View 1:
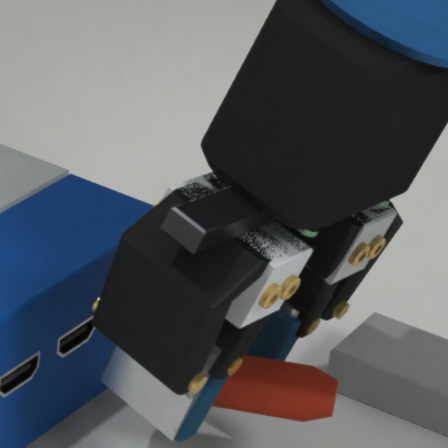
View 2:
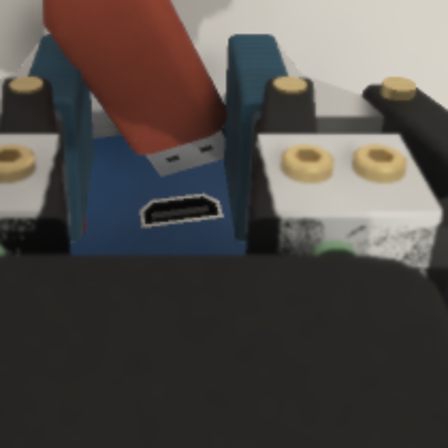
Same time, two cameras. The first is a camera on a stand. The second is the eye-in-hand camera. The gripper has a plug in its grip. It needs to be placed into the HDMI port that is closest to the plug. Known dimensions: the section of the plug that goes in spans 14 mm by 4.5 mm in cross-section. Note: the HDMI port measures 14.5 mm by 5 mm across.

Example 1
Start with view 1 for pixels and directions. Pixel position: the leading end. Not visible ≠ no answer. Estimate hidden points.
(127, 362)
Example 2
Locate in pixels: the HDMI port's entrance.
(76, 337)
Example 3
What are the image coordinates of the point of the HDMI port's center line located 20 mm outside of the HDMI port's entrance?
(148, 368)
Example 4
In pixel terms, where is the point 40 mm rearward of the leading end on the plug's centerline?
(302, 392)
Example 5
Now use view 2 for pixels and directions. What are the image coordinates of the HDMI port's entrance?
(180, 209)
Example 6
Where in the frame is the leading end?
(196, 157)
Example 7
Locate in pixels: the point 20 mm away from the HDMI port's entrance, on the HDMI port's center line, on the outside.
(181, 139)
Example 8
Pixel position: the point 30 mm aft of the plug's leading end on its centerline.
(130, 48)
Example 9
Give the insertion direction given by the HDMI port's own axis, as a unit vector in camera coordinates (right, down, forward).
[0.01, 0.72, 0.70]
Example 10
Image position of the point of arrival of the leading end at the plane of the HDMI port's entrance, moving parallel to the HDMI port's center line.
(194, 211)
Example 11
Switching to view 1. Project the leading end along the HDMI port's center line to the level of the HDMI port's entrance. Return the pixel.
(70, 338)
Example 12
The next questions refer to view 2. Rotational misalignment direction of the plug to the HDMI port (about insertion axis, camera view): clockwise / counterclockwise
clockwise
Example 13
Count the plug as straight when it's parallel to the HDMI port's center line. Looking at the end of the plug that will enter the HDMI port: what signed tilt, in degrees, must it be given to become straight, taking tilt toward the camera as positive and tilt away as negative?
6.4°
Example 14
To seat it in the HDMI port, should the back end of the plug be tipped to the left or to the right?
right
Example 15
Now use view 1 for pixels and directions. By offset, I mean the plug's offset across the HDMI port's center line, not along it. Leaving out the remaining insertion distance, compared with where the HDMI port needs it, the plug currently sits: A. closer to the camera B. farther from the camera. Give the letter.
A
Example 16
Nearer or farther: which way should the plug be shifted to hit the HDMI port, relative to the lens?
Farther
